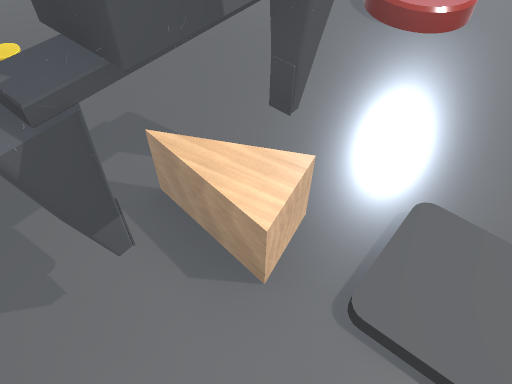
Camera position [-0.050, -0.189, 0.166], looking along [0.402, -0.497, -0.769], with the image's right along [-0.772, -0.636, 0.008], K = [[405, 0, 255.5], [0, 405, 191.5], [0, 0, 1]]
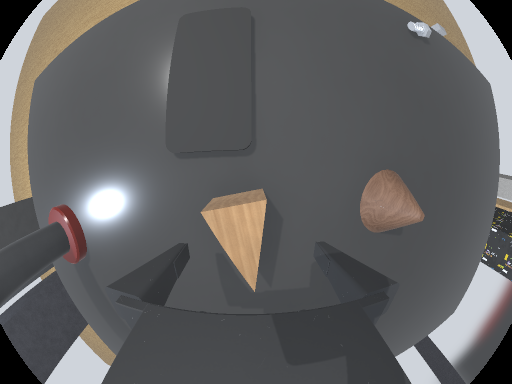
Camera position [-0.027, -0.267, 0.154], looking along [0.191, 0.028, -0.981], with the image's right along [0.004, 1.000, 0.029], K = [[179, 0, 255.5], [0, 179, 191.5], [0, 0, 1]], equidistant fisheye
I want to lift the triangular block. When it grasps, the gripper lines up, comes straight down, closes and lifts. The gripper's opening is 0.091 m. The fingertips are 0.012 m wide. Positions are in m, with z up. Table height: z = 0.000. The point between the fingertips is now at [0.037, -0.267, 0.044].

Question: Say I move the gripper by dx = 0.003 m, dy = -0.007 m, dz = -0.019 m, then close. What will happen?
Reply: It's held firmly, and lifts cleanly.

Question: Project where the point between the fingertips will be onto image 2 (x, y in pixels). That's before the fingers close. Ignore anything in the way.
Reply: [242, 243]

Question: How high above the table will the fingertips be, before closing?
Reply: 0.026 m

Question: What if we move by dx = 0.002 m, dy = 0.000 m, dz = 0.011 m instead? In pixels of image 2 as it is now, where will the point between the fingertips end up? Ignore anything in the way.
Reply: [252, 262]

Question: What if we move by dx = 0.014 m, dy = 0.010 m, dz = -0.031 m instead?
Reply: [263, 248]

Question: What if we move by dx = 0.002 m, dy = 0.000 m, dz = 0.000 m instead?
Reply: [251, 254]

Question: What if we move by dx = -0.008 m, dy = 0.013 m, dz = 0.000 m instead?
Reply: [270, 241]

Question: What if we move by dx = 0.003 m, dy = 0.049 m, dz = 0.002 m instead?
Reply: [318, 252]

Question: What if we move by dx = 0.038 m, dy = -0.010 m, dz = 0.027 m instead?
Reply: [238, 316]
